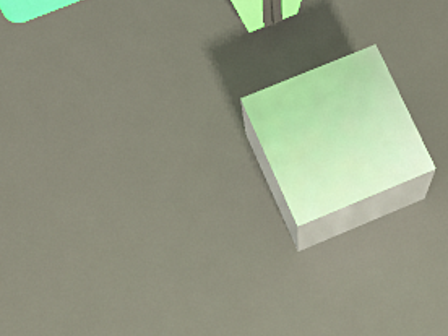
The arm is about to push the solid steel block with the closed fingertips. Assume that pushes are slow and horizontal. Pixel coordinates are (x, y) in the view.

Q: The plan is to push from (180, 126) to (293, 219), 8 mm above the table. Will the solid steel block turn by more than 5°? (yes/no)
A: yes
